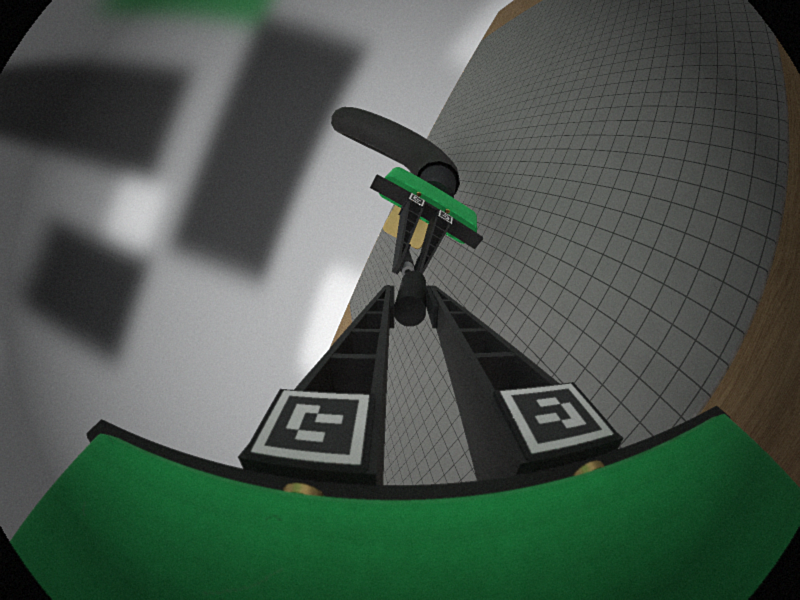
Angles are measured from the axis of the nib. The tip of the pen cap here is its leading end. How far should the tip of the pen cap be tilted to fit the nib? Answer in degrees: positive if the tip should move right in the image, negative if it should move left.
-6°
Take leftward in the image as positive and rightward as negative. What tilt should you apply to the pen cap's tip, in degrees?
6°
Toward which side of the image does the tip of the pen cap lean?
Right
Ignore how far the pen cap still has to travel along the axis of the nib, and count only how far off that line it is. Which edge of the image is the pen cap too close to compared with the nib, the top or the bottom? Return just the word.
top
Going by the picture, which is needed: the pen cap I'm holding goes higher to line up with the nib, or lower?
lower
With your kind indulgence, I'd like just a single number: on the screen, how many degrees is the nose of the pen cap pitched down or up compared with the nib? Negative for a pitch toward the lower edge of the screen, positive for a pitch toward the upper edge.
+2°
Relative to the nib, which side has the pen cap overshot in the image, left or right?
Right
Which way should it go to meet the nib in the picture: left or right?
Left
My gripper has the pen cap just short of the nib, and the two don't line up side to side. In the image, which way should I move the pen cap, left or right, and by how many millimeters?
Left, 1.6 mm
